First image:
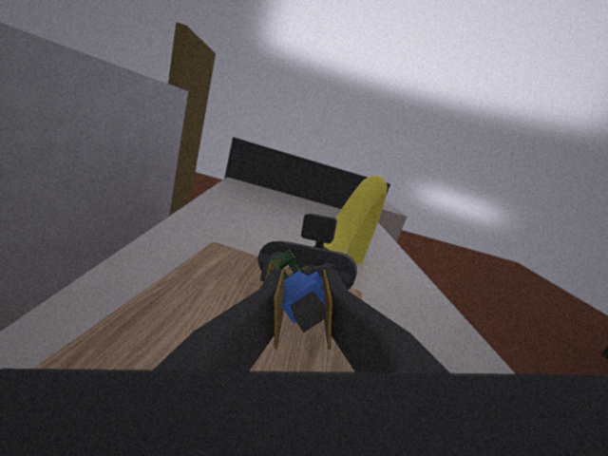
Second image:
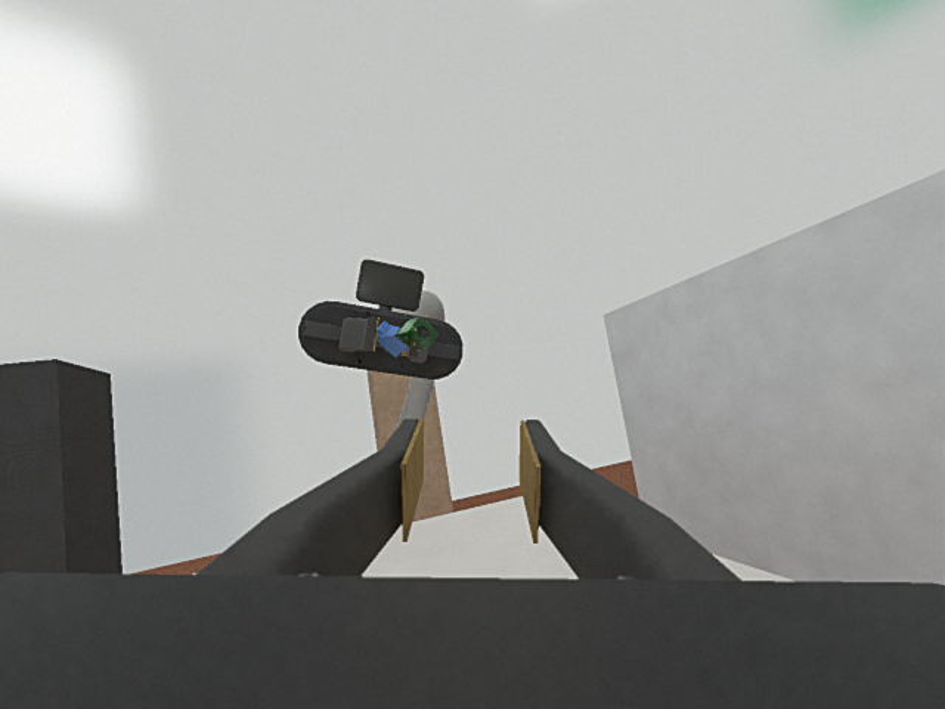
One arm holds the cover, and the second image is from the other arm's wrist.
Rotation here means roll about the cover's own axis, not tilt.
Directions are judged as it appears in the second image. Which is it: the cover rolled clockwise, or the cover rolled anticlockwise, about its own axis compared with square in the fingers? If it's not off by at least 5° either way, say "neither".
clockwise
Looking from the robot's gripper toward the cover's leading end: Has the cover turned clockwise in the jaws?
no
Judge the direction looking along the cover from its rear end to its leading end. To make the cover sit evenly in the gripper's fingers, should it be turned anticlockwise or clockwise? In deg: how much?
30° clockwise
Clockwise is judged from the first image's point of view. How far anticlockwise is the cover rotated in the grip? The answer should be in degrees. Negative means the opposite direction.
30
